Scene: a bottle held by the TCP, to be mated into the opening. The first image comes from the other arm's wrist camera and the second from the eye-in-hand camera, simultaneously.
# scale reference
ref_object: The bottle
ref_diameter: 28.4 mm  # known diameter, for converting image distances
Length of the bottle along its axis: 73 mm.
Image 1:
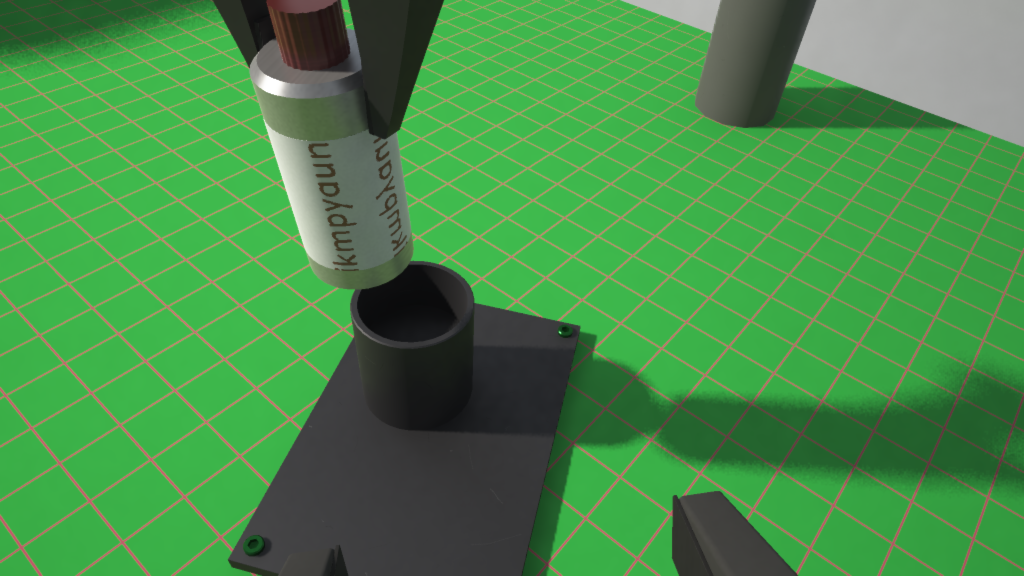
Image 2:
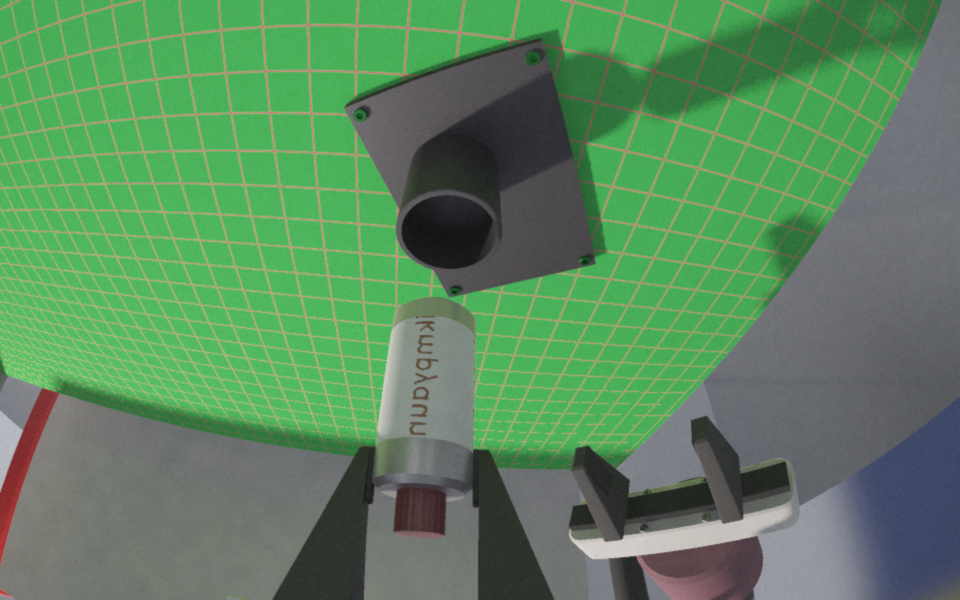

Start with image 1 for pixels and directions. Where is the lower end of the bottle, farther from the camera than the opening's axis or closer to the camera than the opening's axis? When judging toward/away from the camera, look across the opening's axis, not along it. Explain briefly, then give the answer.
Image 1: leading end at (363, 256), opening at (412, 301)
Image 2: leading end at (435, 318), opening at (448, 234)
Let g be the gap along the axis, d the offset away from image 1's camera, and s the offset to the right in image 1
s ≈ -13.2 mm
In image 1 it looks 13.2 mm out along the axis: 0.7 g + 0.71 d + 0.03 s = 13.2
In image 2 it looks 29.2 mm out along the axis: 0.63 g - 0.5 d - 0.59 s = 29.2
Solving: g = 27.6 mm, d = -8.1 mm
Answer: closer

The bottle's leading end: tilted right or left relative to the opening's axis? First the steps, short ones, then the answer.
Leading end at (363, 256)
50 mm back along its center line: (326, 97)
If it were straight, that would be at (341, 91)
The difference has a component of 15.1 px left
At about 4.59 px/mm, that's 15.1 / 4.59 = 3.3 mm
Its back end leans asin(3.3 / 50) = 4° that way, so its leading end points right
Answer: right

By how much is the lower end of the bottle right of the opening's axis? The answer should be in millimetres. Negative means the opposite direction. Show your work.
Leading end at (363, 256), opening at (412, 301)
Gap along the axis ≈ 27.4 mm
Pushed straight in, it lands at (372, 323)
Its miss has a component of 42.9 px left
Scale that way ≈ 3.26 px/mm
Offset = 42.9 / 3.26 = 13.2 mm
Answer: -13.2

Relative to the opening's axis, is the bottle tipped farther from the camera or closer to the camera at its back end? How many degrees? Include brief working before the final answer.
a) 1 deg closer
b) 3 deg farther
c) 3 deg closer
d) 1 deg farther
Leading end at (363, 256)
50 mm back along its center line: (326, 97)
If it were straight, that would be at (341, 91)
The difference has a component of 5.2 px closer to the camera
At about 2.19 px/mm, that's 5.2 / 2.19 = 2.4 mm
Its back end leans asin(2.4 / 50) = 3° that way, so its leading end points farther from the camera
Answer: c
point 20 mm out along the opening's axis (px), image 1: (409, 253)
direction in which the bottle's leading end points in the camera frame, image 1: [-0.01, 0.67, 0.74]
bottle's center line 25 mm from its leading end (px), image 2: (429, 383)
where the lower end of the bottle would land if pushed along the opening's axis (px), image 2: (440, 264)
